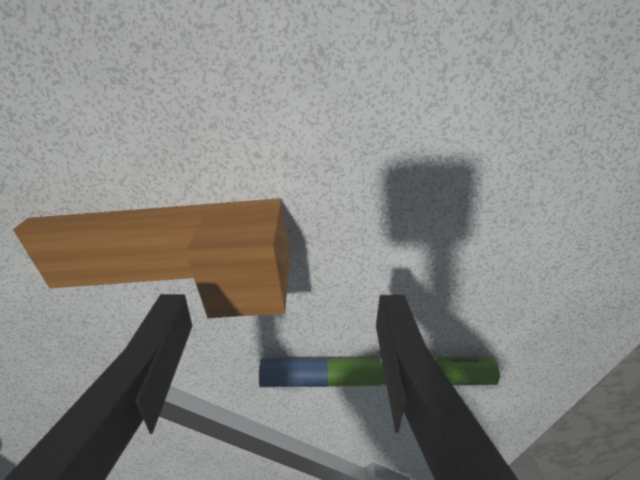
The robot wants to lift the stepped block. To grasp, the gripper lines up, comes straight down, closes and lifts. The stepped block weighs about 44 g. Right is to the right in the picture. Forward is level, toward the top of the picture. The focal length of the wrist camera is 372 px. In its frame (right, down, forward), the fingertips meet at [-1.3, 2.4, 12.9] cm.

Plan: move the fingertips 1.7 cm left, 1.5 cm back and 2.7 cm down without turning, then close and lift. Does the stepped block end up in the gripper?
Yes

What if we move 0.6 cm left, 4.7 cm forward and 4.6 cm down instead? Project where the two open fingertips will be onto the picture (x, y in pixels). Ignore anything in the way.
[182, 133] and [353, 135]

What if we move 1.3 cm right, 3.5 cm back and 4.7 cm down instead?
[254, 295] and [383, 295]
